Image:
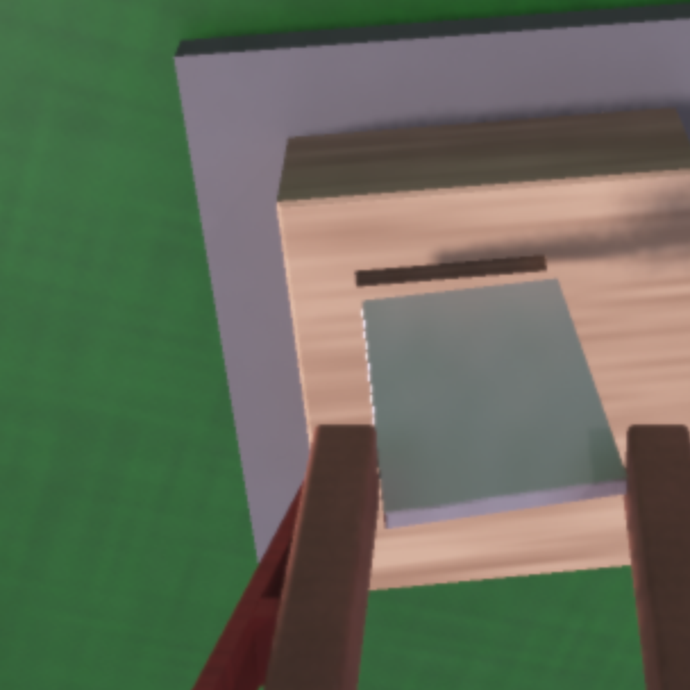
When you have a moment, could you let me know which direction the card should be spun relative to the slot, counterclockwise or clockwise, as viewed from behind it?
Counterclockwise

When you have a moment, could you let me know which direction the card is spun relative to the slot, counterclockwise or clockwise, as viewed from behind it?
Clockwise

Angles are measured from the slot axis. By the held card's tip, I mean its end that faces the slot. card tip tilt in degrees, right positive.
-6

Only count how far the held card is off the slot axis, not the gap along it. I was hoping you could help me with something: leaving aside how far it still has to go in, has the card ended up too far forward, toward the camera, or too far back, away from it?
forward

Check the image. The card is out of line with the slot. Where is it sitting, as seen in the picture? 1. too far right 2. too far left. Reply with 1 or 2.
1

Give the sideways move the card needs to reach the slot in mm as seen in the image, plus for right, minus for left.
-1 mm

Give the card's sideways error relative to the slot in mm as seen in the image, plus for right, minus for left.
+1 mm
